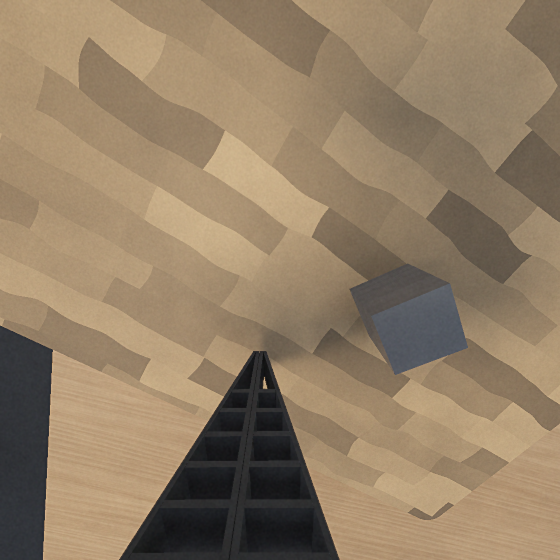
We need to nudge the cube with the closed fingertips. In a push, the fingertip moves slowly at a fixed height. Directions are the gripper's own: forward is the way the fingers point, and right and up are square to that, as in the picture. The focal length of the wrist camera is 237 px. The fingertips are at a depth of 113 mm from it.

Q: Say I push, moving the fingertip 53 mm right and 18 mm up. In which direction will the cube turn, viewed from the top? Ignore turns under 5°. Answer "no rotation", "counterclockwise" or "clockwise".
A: counterclockwise

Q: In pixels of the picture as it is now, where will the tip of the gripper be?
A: (375, 329)
